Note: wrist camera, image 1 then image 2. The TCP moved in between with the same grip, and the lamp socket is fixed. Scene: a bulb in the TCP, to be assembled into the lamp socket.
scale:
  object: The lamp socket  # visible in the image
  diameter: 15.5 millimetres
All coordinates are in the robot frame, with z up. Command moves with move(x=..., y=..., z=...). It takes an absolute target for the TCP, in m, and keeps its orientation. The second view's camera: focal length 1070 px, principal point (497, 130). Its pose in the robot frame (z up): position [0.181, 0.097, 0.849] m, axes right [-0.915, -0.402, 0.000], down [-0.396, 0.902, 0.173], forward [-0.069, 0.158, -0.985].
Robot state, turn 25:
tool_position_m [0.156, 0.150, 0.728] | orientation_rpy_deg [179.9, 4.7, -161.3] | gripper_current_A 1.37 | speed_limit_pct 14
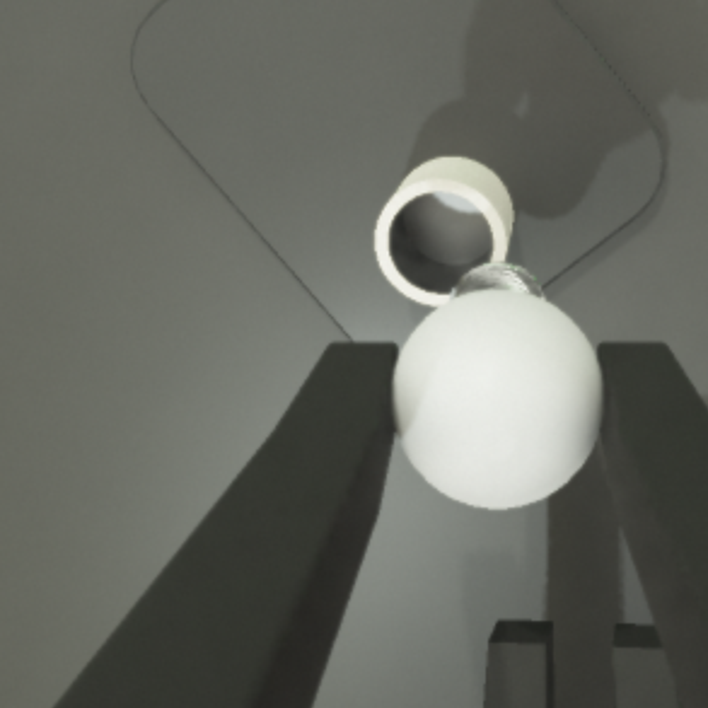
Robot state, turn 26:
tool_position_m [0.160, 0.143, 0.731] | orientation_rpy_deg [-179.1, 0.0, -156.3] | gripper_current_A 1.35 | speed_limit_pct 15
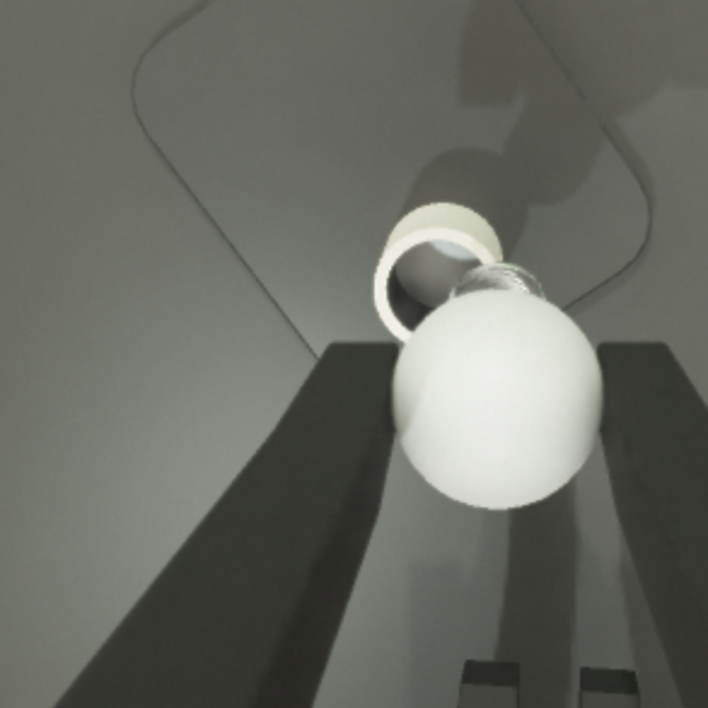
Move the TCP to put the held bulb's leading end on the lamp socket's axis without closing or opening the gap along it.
move(x=0.168, y=0.147, z=0.731)

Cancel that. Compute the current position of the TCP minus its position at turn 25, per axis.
[0.004, -0.007, 0.003]
